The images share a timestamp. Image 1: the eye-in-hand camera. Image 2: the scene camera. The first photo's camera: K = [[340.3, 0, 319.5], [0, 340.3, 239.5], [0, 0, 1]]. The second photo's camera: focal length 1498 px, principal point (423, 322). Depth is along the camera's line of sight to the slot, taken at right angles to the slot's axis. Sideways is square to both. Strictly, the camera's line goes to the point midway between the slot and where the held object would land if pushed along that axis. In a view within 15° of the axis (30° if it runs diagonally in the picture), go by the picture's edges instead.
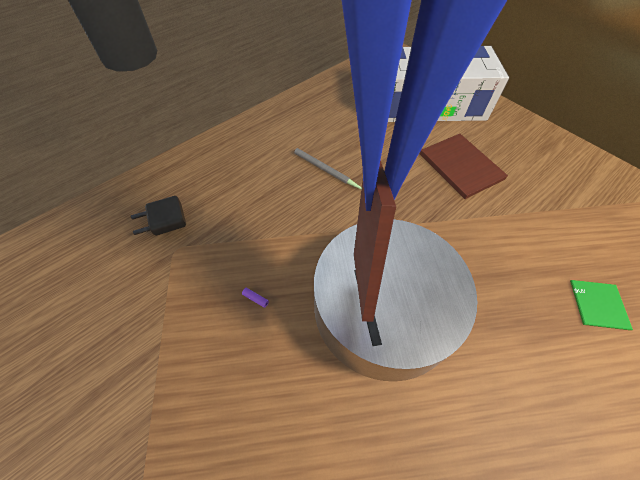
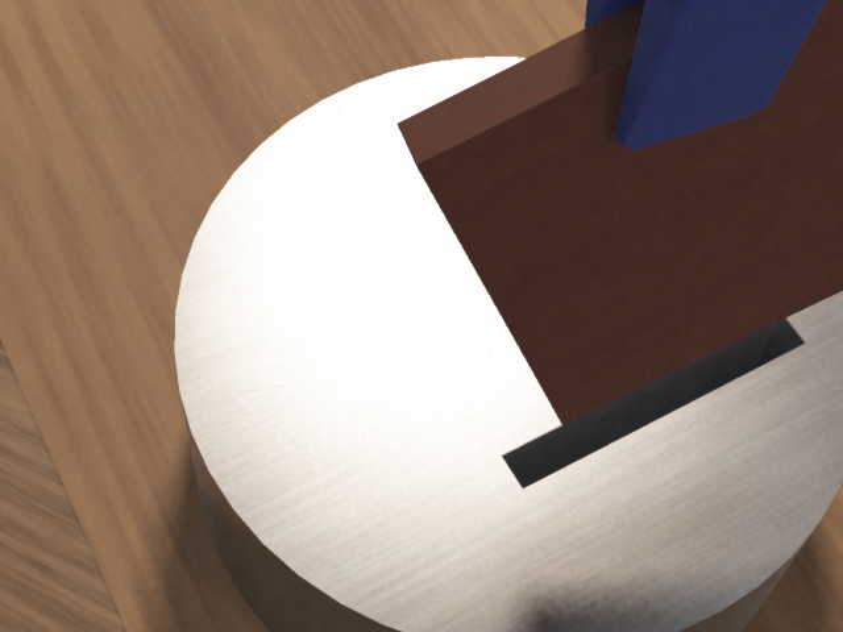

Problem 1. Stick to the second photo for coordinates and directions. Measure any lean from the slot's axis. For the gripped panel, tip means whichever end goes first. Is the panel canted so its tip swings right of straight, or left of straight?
Right

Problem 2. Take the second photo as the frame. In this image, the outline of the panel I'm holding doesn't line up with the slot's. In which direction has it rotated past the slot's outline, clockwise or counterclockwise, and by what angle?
Clockwise, 9.2°.

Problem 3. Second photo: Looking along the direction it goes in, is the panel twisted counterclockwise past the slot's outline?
No.

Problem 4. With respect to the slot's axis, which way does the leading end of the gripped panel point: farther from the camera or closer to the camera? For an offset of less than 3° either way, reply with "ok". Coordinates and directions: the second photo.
farther

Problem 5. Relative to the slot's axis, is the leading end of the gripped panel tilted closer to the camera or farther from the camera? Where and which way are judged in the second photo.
farther

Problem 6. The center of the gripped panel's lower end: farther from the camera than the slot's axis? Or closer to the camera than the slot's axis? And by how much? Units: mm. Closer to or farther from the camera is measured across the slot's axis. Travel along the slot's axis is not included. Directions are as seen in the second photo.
closer, 4.7 mm

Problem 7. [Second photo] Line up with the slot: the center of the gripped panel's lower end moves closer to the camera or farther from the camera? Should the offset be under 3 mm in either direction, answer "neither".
farther

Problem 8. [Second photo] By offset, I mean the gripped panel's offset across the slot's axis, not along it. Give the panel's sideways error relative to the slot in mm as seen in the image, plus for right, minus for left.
+6.0 mm

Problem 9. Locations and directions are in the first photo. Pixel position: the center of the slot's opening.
(367, 305)

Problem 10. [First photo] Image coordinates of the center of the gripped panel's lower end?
(362, 284)

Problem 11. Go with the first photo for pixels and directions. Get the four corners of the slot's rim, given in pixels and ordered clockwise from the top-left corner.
(354, 270), (362, 268), (382, 344), (372, 346)

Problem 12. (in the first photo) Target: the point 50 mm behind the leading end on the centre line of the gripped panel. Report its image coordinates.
(372, 217)

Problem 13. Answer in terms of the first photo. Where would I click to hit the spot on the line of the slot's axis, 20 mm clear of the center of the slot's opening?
(371, 293)

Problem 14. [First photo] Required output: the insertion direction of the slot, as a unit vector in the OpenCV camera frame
[0.00, 0.54, 0.84]

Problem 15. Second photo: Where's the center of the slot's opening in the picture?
(657, 397)

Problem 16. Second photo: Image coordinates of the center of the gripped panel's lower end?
(731, 323)

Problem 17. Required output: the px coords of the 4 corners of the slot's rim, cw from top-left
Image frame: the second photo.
(501, 455), (782, 313), (805, 342), (523, 487)

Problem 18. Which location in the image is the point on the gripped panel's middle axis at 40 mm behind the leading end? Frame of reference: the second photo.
(698, 187)

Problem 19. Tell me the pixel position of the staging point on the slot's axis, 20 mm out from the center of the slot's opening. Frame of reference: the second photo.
(681, 337)

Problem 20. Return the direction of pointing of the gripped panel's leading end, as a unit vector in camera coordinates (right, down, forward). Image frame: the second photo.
[0.28, 0.41, 0.87]

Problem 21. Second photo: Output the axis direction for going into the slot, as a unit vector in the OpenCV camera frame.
[-0.05, 0.51, 0.86]

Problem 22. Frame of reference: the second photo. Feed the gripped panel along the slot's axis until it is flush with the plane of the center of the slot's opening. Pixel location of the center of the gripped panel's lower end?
(682, 434)

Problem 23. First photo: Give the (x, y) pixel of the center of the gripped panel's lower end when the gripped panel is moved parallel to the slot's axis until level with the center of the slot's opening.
(356, 306)
